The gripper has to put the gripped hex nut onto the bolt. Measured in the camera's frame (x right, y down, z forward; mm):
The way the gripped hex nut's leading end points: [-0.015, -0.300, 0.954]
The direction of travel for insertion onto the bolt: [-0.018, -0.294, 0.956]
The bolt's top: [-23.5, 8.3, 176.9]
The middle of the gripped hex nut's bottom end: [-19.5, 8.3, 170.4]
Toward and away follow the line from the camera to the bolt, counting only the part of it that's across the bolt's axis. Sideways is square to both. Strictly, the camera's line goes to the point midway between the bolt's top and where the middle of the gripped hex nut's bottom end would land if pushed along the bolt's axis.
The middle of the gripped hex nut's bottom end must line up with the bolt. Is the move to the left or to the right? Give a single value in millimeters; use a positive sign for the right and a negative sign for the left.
-3.2
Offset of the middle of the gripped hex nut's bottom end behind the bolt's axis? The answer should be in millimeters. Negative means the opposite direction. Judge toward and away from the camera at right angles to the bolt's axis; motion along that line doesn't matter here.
-3.0
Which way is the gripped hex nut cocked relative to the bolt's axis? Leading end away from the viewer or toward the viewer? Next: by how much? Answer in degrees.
toward, 0.4°
